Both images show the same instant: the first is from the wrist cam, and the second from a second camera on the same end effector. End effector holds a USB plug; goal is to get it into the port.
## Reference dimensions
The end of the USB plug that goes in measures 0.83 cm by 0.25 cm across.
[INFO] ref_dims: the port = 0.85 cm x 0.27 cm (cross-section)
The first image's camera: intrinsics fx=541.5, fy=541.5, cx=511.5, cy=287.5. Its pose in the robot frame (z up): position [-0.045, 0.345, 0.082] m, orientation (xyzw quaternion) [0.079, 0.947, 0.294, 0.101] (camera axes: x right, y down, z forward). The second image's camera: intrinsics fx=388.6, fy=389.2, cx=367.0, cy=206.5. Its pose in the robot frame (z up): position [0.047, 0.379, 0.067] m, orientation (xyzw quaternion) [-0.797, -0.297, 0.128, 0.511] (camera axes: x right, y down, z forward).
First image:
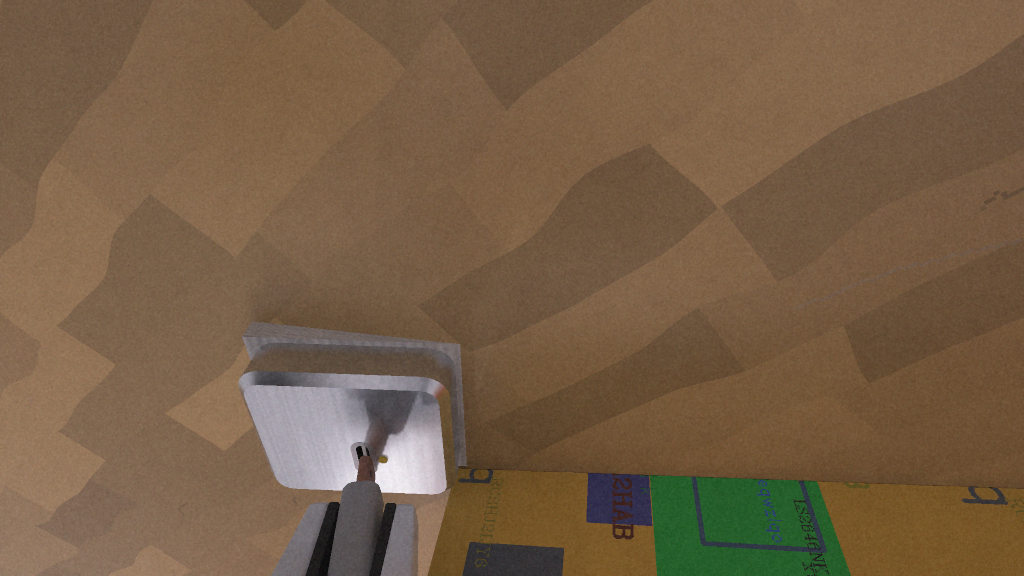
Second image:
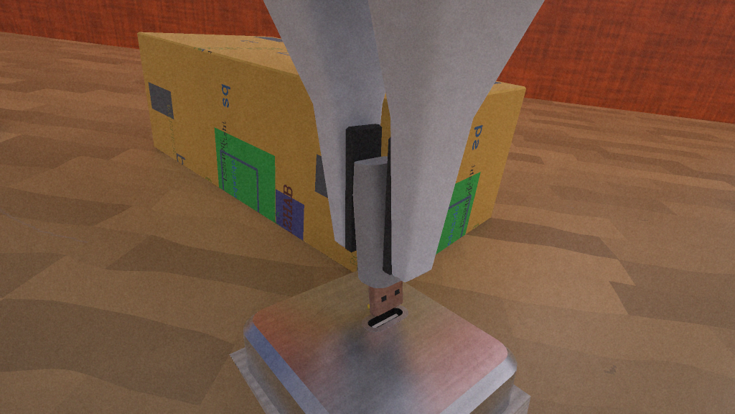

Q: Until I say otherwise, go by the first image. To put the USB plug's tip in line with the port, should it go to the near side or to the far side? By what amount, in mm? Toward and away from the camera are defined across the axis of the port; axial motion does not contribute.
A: near side, 1 mm
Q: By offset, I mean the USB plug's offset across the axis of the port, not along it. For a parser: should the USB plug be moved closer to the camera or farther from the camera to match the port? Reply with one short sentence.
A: It should be moved closer to the camera.
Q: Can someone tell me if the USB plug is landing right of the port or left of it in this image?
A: It's landing right of it.
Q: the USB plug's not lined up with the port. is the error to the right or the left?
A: to the right
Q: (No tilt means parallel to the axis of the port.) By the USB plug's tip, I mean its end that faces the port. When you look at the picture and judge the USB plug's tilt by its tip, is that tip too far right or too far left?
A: The tip is too far left.
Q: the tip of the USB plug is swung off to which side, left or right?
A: left
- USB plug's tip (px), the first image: [368, 466]
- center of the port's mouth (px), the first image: [364, 458]
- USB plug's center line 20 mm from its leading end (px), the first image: [355, 557]
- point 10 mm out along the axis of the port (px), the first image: [351, 499]
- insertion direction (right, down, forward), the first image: [0.04, -0.58, 0.81]
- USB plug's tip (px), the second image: [386, 308]
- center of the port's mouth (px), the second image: [385, 317]
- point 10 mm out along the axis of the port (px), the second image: [388, 274]
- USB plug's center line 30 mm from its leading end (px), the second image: [380, 161]
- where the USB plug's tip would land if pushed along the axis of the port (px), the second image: [386, 313]
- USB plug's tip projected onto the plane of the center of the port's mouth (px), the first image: [369, 461]
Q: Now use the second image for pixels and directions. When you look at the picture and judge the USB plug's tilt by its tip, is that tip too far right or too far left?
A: The tip is too far right.
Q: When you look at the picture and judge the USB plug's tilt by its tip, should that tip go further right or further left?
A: The tip should go further left.
